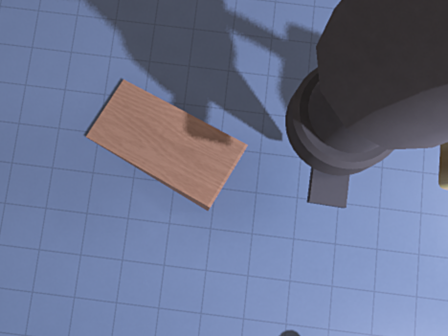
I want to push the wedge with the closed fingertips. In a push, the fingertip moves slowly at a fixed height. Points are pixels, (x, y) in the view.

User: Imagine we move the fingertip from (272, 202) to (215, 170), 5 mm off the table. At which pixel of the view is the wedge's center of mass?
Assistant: (181, 152)

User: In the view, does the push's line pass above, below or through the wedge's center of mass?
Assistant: Through it

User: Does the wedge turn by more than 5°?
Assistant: No.
